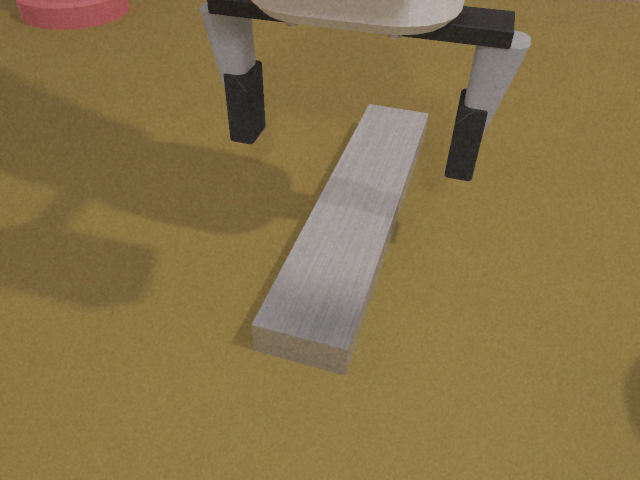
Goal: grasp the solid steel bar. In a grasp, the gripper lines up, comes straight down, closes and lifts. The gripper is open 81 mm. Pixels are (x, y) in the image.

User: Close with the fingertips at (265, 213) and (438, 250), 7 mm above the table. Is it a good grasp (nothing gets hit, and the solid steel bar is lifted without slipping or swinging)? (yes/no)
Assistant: yes
